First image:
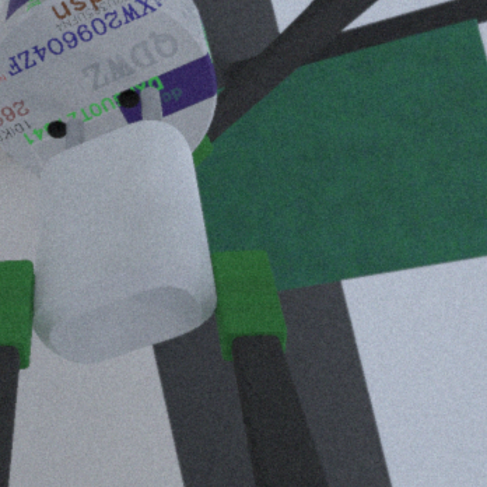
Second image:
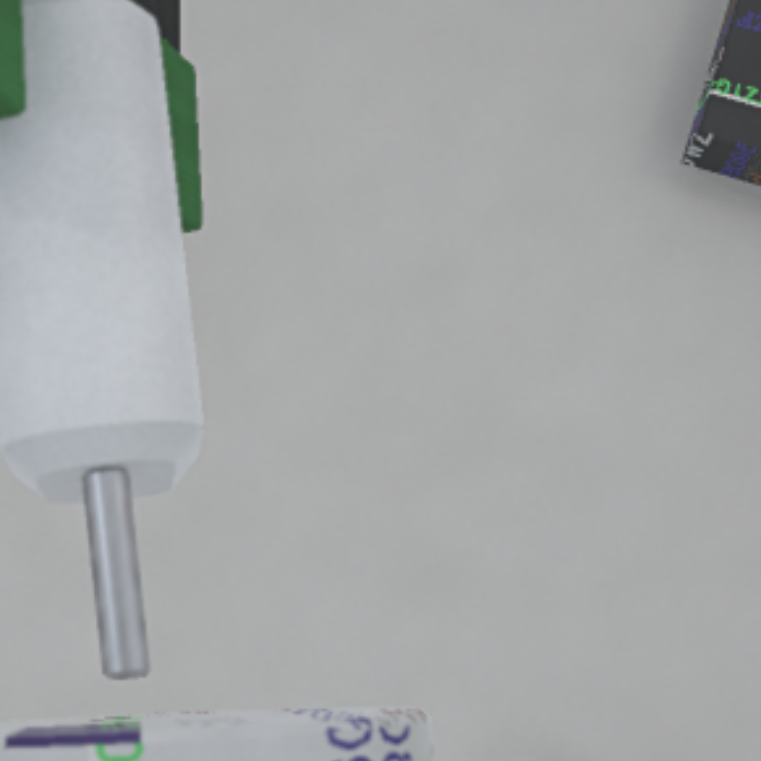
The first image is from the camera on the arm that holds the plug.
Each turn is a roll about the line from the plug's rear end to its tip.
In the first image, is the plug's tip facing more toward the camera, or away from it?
away
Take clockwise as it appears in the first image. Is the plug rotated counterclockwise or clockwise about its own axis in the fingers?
counterclockwise
